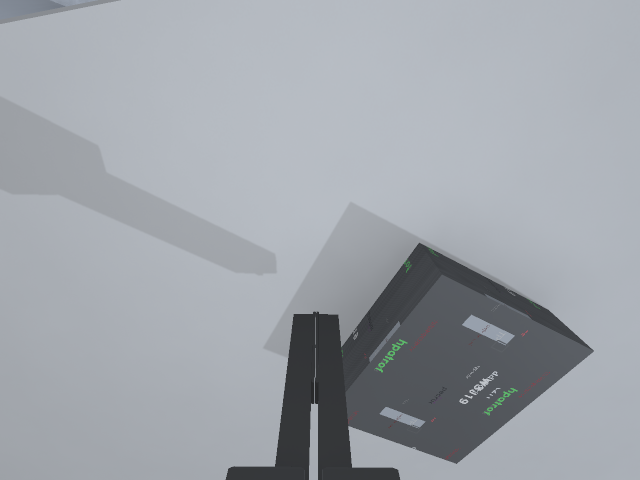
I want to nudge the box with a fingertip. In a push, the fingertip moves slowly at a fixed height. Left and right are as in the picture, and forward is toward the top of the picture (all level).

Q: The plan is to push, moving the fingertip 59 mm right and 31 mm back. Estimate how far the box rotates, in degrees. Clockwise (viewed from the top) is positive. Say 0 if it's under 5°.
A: 0
